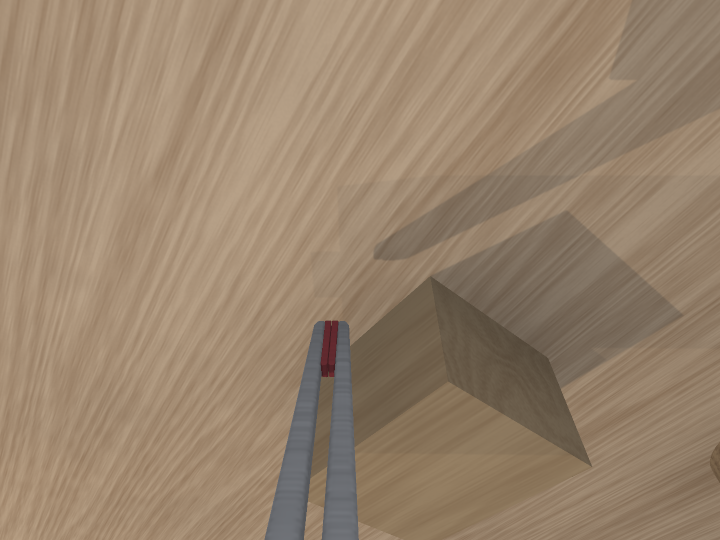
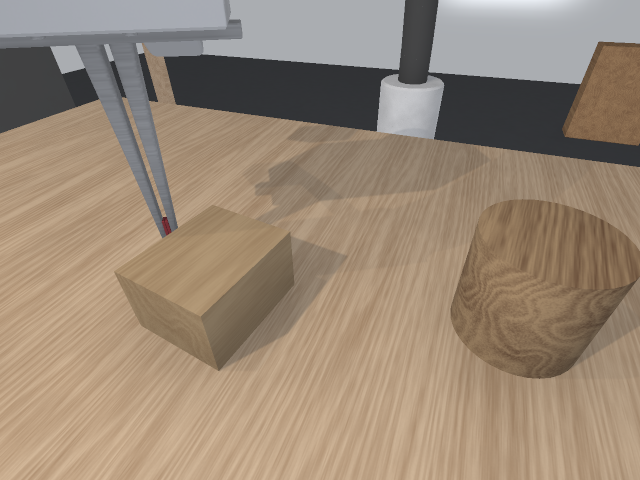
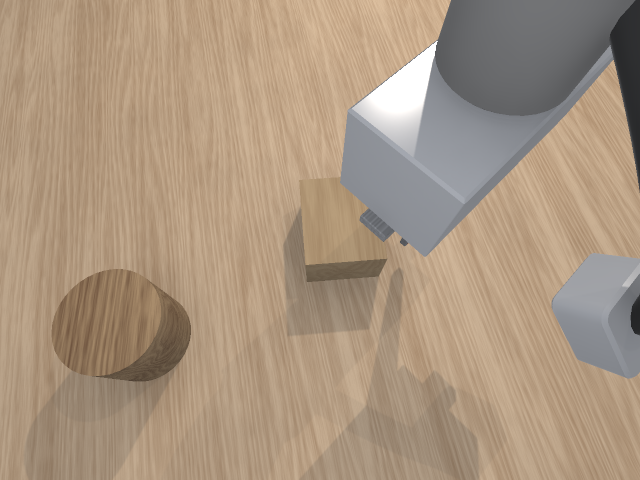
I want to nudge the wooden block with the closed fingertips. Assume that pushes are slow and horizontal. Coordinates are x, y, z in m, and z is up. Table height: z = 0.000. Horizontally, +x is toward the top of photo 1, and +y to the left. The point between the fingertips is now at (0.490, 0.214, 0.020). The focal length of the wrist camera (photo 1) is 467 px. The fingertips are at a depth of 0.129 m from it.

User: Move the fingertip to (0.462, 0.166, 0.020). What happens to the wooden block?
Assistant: It slides, and turns clockwise by about 40° (seen from above).

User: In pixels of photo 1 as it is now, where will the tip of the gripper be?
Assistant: (490, 393)

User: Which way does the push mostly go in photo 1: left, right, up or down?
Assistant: right

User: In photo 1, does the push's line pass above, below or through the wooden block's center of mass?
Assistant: Above it
